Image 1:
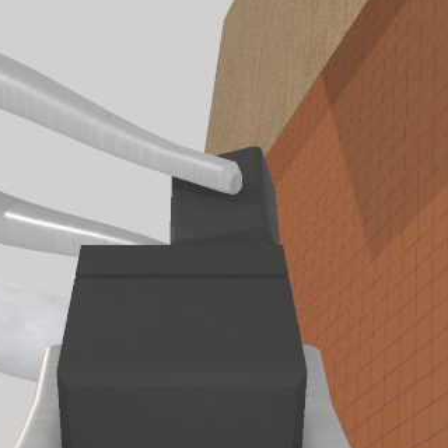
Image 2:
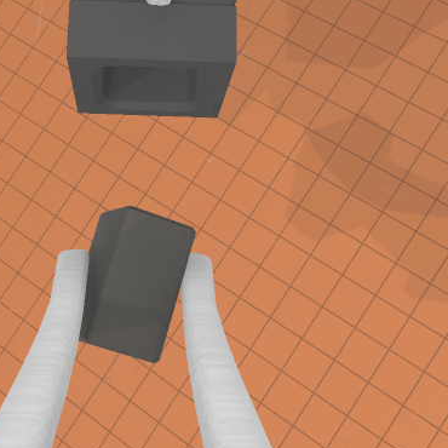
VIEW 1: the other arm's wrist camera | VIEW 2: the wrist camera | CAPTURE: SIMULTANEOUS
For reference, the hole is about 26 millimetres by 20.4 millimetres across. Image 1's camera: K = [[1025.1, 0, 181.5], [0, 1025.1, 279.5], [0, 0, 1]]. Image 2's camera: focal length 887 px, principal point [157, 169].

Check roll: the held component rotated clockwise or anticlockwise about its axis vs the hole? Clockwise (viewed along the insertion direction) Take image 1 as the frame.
clockwise
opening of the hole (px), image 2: [149, 90]
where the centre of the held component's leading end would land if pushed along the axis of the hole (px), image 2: [151, 104]
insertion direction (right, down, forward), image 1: [0.00, 0.48, -0.88]
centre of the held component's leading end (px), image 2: [147, 219]
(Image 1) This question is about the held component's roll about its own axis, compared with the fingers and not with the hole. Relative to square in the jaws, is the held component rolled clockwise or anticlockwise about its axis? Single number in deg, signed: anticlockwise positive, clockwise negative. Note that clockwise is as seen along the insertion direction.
-18
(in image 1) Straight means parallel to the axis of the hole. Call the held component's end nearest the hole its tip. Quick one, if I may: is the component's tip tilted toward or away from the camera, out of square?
Away
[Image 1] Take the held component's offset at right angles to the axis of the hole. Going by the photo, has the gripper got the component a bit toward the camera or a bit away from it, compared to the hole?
A bit away from the camera, 1.0 mm.
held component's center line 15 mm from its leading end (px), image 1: [225, 215]
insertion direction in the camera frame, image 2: [0.03, -0.97, 0.22]
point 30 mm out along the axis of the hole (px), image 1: [181, 248]
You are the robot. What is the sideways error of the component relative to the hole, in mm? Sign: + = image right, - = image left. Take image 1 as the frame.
+9.6 mm
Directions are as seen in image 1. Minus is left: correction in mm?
-9.6 mm
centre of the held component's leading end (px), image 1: [226, 260]
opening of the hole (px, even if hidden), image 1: [181, 318]
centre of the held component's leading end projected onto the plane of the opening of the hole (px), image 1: [231, 321]
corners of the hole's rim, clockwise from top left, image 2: [97, 67], [203, 71], [194, 110], [102, 106]
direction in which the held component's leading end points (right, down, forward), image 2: [0.28, -0.94, 0.21]
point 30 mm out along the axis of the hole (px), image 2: [144, 234]
